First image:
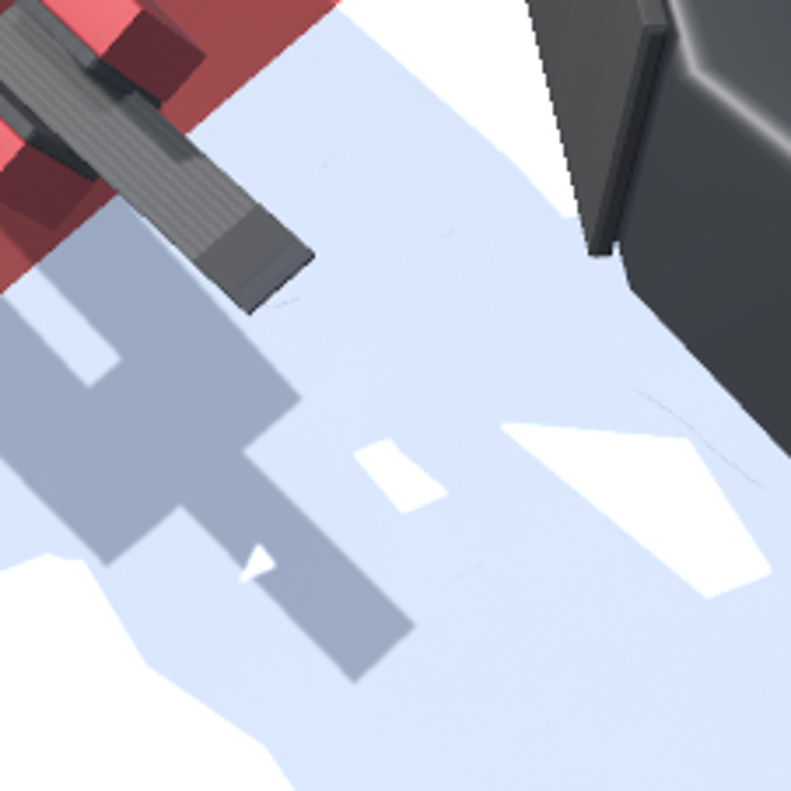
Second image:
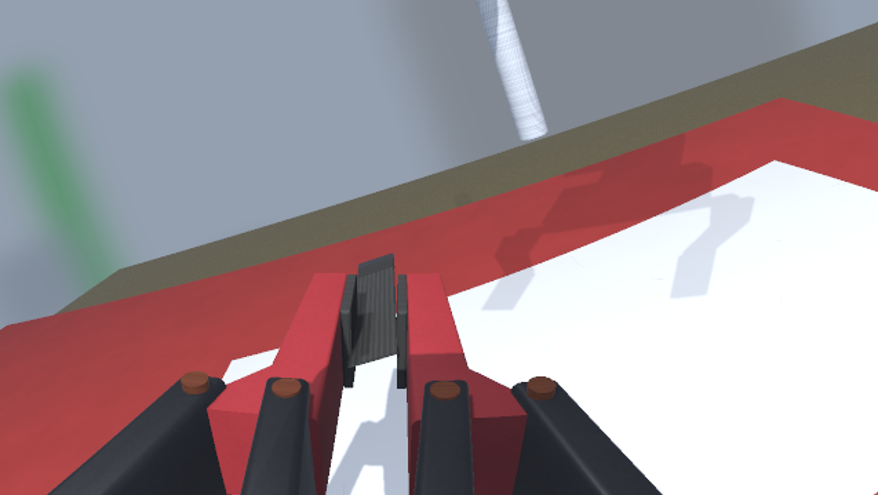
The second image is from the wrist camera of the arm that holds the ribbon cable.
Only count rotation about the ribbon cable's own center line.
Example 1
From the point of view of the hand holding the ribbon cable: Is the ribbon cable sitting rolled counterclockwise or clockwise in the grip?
Counterclockwise
